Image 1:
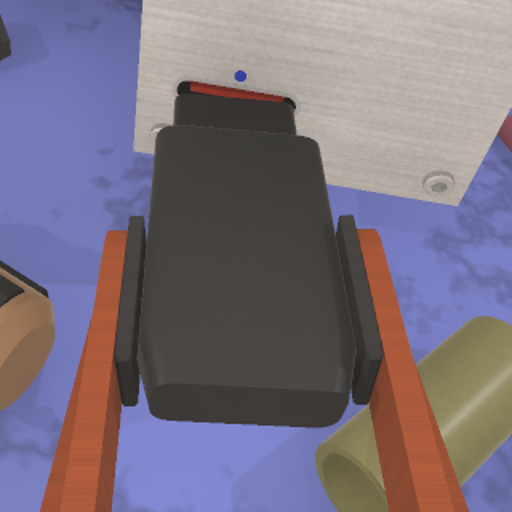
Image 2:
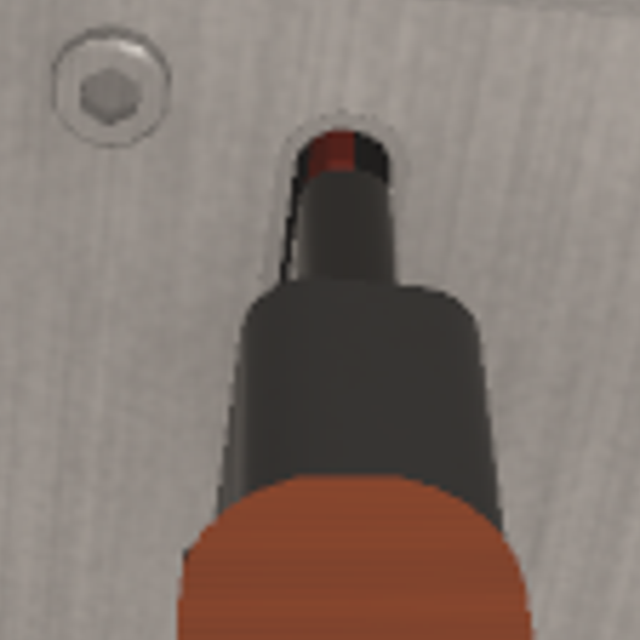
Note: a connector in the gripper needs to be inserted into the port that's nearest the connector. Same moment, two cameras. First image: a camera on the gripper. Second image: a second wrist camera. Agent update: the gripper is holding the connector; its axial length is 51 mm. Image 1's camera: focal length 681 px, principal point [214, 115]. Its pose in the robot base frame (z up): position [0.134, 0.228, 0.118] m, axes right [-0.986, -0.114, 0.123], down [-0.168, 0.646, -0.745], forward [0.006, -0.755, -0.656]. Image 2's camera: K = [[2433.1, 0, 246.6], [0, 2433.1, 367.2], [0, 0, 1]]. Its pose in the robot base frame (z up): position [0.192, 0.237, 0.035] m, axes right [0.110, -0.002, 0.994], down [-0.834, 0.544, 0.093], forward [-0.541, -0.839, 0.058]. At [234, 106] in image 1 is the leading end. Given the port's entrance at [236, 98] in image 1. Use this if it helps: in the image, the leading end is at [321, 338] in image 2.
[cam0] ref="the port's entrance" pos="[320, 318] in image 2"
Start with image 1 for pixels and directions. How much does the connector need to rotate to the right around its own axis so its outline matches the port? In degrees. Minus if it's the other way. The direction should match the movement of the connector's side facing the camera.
0.0
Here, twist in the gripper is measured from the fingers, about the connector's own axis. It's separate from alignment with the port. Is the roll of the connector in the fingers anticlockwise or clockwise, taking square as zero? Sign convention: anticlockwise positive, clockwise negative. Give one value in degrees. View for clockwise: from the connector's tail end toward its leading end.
-6.9
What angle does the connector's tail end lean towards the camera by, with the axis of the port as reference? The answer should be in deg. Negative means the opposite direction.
0.9
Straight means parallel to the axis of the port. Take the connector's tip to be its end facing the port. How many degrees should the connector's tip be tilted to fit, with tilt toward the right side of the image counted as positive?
7.0°
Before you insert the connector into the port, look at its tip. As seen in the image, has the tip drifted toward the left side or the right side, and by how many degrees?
The left side, 7.0 degrees
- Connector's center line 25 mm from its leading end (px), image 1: [239, 221]
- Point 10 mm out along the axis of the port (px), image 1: [230, 138]
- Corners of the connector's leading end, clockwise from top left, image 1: [176, 91], [294, 102], [289, 120], [173, 110]
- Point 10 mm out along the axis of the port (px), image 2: [326, 438]
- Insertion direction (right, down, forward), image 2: [0.00, -0.54, 0.84]
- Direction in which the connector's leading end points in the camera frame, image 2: [0.00, -0.64, 0.77]
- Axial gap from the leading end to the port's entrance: 2 mm
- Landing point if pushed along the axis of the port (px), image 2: [320, 315]
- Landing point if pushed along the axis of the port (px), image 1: [235, 98]
